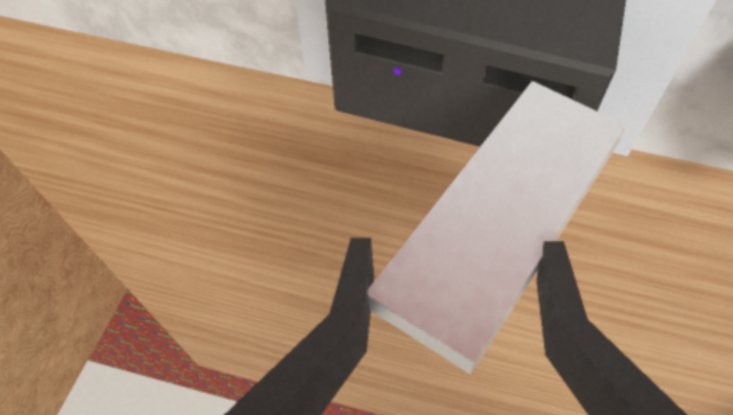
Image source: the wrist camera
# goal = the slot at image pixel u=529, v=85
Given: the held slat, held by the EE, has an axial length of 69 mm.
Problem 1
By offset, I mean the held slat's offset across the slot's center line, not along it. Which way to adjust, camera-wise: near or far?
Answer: Far.
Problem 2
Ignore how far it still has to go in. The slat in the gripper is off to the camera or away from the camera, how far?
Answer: To the camera, 10.5 mm.
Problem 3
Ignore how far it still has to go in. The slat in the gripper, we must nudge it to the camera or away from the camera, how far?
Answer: Away from the camera, 10.5 mm.
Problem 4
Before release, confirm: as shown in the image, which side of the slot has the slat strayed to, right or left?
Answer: Right
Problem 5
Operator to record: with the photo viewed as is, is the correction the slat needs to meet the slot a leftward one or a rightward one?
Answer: Leftward
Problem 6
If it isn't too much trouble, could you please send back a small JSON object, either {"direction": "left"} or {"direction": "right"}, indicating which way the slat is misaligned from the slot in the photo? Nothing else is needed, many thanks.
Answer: {"direction": "right"}
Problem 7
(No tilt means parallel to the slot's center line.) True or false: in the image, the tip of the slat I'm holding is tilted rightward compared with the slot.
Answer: True
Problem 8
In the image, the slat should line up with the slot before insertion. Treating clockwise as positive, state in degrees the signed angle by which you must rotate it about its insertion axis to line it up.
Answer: +4°
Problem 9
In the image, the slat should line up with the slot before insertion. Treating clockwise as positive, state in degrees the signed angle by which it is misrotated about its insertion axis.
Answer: -4°
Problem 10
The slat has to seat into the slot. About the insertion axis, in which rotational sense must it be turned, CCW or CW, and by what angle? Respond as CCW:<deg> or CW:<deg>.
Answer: CW:4
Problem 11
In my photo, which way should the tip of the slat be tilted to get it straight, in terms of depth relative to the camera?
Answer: Toward the camera
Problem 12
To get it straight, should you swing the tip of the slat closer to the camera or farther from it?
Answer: closer
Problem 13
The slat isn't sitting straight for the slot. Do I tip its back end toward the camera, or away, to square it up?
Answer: Away
